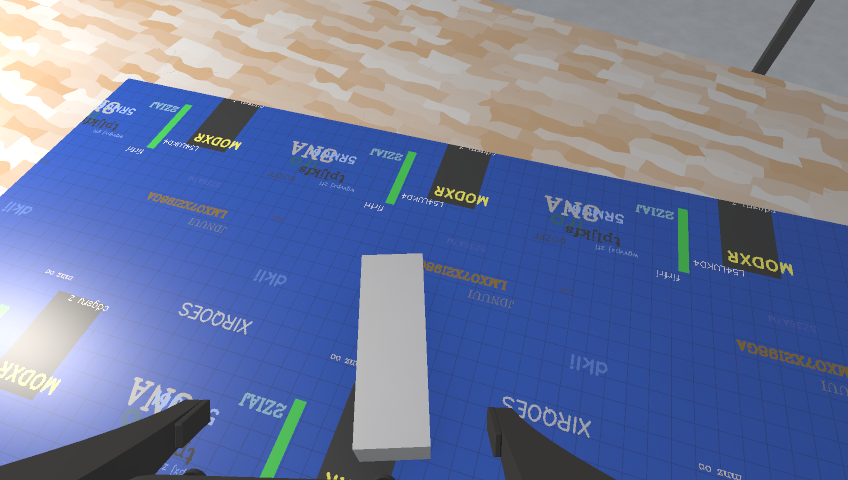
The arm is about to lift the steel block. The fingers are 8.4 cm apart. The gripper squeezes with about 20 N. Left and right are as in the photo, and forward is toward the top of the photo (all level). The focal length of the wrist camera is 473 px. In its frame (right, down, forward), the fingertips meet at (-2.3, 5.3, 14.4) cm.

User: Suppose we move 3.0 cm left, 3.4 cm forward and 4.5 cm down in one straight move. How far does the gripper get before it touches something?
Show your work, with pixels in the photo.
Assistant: Path of the gripper's tip: (348, 413) to (299, 362)
Height above the table: 6.5 cm to 1.9 cm
After 5.6 cm, a finger hits the steel block at (410, 376).
Answer: About 5.6 cm

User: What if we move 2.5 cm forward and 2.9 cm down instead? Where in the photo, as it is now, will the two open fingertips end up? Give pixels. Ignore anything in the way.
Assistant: (255, 366) and (474, 371)

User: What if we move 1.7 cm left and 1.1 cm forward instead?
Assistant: (166, 374) and (429, 381)

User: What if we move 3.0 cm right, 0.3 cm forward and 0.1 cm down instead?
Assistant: (309, 399) and (582, 406)

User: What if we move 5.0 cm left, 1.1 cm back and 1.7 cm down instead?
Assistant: (66, 458) and (326, 466)

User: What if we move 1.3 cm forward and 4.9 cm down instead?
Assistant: (264, 411) and (471, 416)

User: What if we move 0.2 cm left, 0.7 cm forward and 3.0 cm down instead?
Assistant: (240, 414) and (471, 420)
